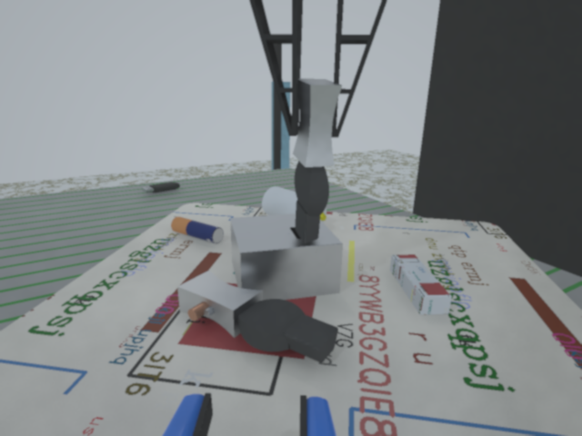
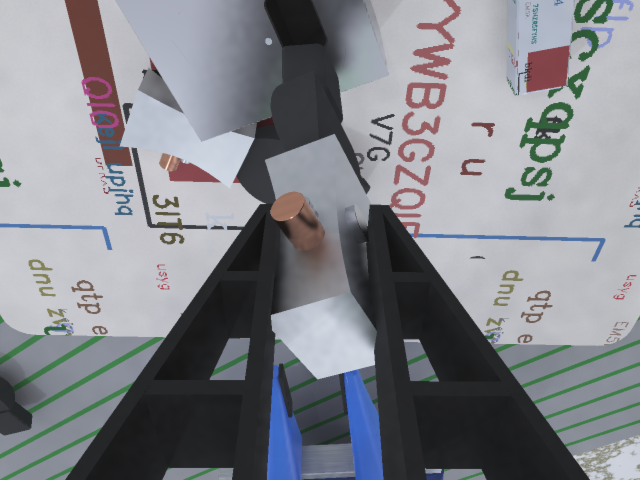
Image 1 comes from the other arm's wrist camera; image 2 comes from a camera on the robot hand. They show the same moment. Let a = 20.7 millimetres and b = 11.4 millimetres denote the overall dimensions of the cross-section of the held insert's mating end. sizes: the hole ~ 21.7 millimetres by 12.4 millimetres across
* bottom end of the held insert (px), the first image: x=307, y=235
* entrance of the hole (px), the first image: x=302, y=232
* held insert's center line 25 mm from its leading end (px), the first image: x=309, y=199
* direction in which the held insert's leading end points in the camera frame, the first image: [-0.05, 0.89, 0.45]
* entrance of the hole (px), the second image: x=298, y=29
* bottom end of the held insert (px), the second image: x=313, y=68
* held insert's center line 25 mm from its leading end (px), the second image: x=316, y=119
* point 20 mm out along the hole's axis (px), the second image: x=297, y=59
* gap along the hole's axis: 3 mm
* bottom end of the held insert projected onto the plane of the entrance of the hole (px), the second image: x=313, y=64
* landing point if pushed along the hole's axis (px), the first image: x=307, y=238
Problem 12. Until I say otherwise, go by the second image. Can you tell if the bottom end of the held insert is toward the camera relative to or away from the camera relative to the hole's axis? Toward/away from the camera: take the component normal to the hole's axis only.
away
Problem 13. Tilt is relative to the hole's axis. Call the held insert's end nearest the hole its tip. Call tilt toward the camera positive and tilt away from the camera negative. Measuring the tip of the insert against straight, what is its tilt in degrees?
+7°
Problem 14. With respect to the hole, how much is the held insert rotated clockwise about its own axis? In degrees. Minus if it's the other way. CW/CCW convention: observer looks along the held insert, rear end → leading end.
-2
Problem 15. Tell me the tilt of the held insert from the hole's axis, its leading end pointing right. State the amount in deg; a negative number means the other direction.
-3
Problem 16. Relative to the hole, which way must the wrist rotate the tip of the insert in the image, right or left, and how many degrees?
Right, 3 degrees
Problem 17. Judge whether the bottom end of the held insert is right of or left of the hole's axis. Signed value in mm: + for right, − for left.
5
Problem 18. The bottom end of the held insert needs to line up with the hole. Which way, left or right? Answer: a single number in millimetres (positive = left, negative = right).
5
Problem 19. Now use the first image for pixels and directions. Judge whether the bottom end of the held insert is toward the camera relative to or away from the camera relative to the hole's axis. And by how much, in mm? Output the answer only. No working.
toward, 11 mm
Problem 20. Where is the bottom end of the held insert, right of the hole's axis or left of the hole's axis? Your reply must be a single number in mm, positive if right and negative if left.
3
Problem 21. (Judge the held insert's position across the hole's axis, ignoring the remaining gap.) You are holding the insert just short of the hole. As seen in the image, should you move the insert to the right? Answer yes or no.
No
